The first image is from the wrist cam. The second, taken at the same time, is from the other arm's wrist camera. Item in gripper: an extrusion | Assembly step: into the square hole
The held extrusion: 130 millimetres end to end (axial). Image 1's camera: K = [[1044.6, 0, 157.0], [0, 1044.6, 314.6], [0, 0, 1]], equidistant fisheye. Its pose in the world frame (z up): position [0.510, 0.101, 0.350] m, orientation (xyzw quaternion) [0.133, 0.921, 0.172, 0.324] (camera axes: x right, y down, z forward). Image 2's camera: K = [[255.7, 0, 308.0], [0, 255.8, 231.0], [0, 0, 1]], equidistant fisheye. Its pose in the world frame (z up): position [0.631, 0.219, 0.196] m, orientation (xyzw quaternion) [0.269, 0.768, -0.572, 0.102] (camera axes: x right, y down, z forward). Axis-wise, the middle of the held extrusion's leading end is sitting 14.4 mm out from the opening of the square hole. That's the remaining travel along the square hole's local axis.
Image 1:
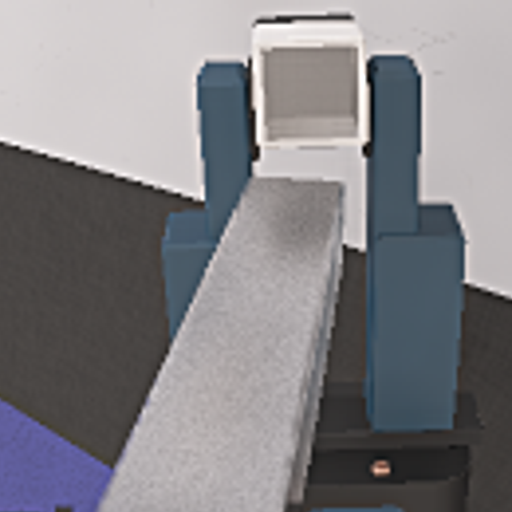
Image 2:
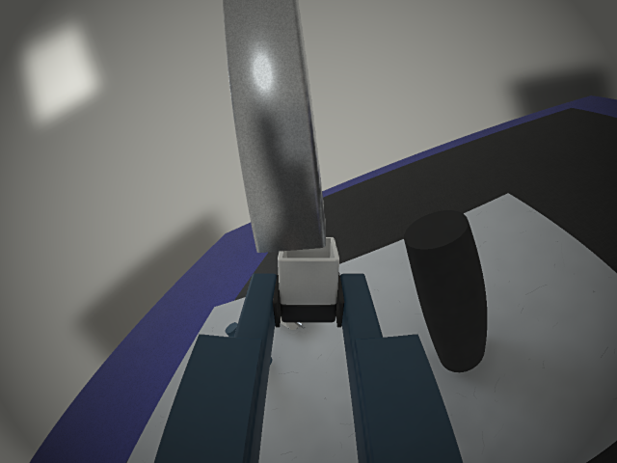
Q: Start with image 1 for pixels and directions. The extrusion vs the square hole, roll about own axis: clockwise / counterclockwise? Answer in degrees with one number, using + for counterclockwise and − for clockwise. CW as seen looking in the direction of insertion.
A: -4
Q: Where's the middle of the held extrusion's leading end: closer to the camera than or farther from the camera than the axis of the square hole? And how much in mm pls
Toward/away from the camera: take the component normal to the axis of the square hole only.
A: Farther, 24.0 mm
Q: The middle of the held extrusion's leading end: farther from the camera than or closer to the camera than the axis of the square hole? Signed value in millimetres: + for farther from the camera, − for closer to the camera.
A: 24.0
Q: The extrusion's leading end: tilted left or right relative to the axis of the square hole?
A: Right
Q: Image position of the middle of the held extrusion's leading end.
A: [295, 224]
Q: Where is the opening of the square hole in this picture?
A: [311, 93]
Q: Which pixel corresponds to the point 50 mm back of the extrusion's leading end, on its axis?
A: [264, 329]
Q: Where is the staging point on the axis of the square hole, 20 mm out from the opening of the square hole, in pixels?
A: [314, 116]
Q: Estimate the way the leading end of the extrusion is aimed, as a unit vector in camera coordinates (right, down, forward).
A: [0.22, -0.42, 0.88]
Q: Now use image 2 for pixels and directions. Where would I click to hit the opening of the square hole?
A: [308, 247]
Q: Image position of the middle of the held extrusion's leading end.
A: [294, 237]
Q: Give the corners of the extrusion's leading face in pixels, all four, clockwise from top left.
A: [269, 229], [325, 223], [325, 247], [255, 253]
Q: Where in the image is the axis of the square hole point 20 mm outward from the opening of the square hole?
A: [308, 201]
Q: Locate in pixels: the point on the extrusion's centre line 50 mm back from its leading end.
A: [272, 74]
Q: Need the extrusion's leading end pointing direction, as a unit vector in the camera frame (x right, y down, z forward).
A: [0.12, 0.93, 0.34]
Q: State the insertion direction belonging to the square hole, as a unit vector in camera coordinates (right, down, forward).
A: [0.00, 0.94, 0.35]
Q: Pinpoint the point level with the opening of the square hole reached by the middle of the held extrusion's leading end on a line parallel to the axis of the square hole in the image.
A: [295, 276]
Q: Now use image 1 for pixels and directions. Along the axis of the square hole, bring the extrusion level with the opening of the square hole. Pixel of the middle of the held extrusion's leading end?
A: [294, 202]
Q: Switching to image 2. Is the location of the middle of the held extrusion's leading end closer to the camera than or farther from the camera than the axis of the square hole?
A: Closer
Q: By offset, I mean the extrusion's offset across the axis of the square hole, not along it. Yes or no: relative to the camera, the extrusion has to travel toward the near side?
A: No
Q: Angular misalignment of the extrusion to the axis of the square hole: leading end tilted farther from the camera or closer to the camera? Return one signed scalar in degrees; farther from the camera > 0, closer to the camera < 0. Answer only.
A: 0
